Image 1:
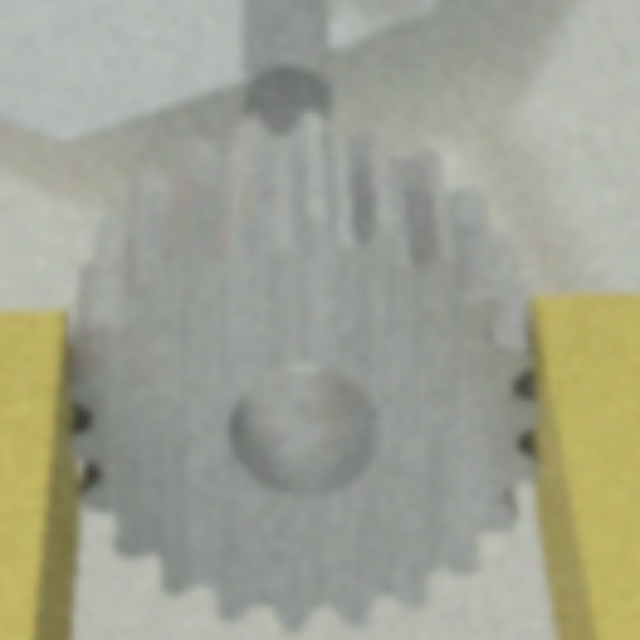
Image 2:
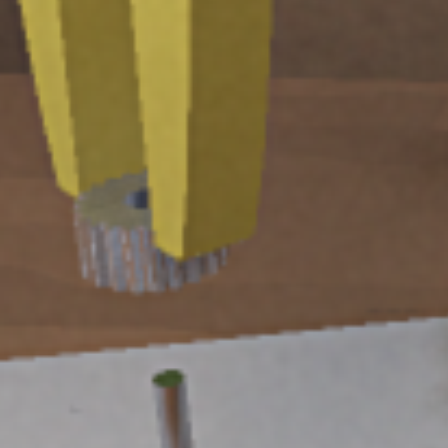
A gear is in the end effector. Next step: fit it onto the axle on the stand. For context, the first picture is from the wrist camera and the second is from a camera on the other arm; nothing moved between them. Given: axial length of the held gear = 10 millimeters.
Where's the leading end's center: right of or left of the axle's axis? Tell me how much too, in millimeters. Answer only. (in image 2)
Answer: 0 mm
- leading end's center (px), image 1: [299, 311]
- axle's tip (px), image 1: [287, 105]
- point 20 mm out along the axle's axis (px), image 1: [295, 295]
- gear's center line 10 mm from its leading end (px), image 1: [304, 426]
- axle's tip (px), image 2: [168, 378]
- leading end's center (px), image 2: [154, 259]
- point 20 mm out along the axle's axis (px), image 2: [156, 268]
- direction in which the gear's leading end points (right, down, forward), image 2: [0.02, 0.90, 0.44]
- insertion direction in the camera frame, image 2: [0.01, 0.90, 0.43]
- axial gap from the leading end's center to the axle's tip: 21 mm
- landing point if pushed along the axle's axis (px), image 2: [168, 378]
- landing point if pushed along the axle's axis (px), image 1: [291, 105]
